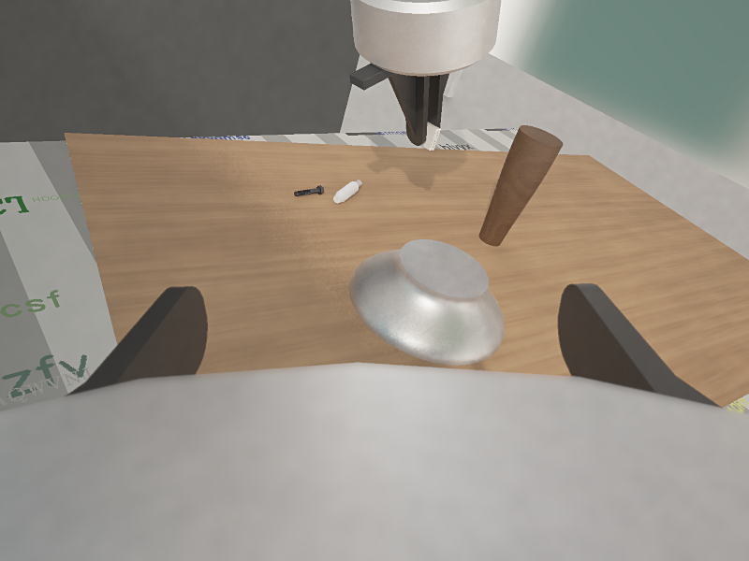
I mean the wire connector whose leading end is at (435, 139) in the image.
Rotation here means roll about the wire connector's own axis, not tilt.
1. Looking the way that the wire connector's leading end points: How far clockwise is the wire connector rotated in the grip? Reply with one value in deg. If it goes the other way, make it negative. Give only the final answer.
-24
